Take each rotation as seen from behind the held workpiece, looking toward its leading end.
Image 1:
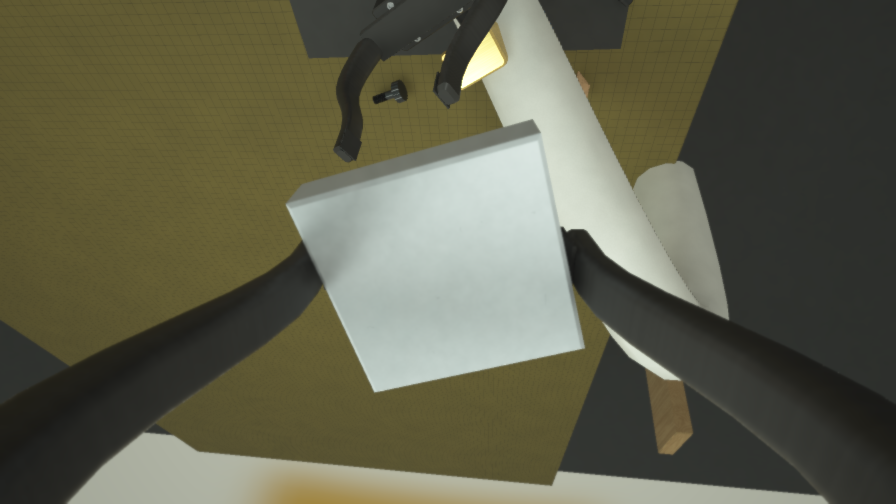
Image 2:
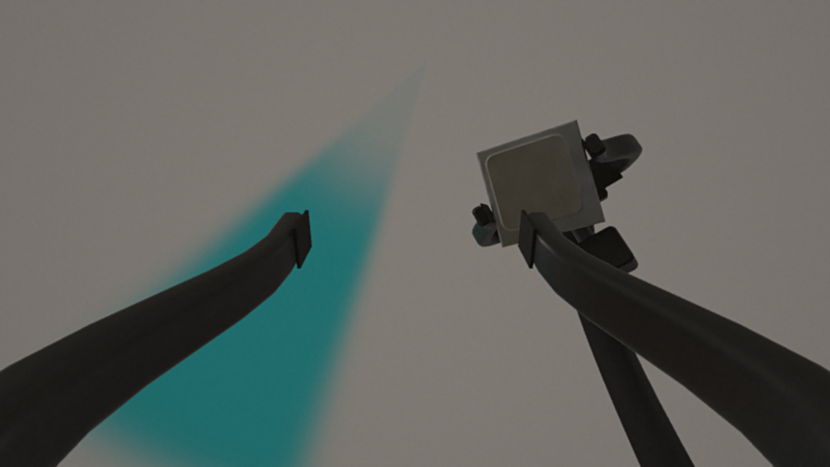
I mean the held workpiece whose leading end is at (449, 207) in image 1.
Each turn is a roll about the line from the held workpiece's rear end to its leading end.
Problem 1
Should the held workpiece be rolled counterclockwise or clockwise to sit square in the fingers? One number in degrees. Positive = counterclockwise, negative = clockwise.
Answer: -16.2
